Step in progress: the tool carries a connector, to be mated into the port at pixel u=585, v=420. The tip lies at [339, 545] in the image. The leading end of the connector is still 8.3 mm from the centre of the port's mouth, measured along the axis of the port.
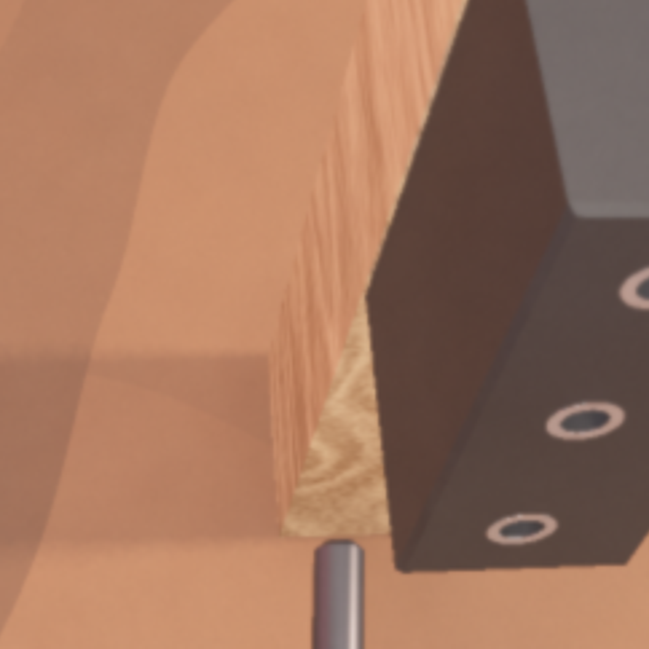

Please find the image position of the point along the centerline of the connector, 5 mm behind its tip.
[338, 612]

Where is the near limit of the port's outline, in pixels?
[585, 409]

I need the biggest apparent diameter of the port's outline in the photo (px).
52 px

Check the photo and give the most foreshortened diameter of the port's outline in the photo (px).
22 px

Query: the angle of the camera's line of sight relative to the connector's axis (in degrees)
71 deg

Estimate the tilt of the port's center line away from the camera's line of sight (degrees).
66 deg

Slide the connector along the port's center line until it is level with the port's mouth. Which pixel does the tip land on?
[330, 442]

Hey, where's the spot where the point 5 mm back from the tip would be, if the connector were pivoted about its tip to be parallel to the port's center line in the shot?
[345, 611]

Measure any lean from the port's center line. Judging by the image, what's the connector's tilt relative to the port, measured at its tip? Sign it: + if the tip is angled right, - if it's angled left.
6°

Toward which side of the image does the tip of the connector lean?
Right

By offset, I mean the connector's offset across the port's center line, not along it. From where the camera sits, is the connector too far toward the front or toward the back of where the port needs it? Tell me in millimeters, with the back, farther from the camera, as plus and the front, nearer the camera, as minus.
-2.8 mm

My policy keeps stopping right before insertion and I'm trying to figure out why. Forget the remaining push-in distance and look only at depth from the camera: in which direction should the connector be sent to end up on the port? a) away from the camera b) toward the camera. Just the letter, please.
a
